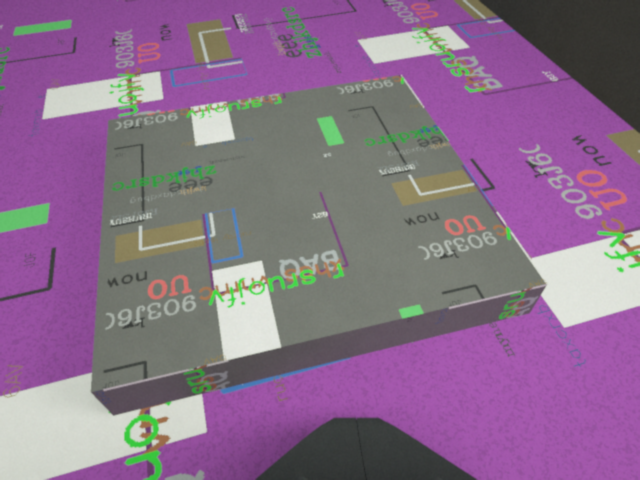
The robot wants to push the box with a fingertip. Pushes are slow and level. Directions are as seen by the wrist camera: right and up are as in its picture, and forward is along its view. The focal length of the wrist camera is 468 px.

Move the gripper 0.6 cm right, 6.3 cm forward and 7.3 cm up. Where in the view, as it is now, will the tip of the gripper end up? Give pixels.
[358, 223]

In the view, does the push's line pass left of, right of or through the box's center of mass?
Right of it

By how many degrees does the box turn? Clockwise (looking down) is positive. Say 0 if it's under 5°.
-14

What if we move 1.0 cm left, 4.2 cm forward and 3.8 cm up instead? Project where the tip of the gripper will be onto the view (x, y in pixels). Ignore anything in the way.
[326, 300]
